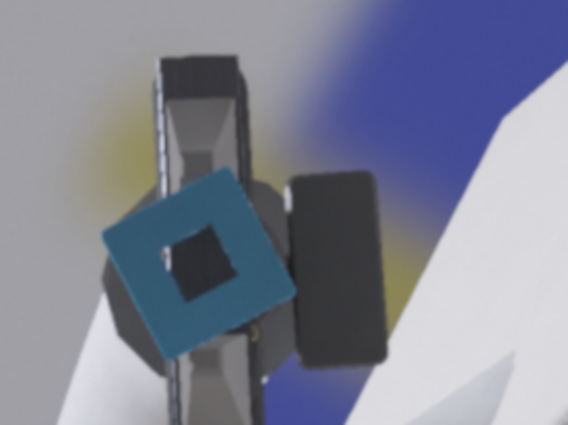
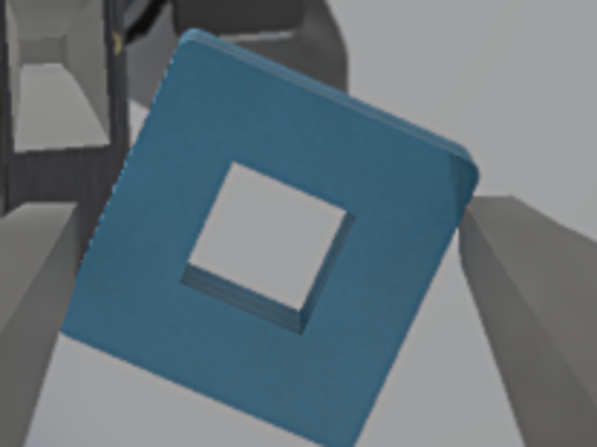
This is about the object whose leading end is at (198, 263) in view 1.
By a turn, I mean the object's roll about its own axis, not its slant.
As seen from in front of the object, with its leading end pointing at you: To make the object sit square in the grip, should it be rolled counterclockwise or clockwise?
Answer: clockwise
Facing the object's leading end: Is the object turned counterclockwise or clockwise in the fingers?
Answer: counterclockwise
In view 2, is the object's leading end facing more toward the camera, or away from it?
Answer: away
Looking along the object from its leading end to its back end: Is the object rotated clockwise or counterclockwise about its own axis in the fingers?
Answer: counterclockwise
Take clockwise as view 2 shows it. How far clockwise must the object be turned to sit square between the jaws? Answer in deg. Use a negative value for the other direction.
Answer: -25
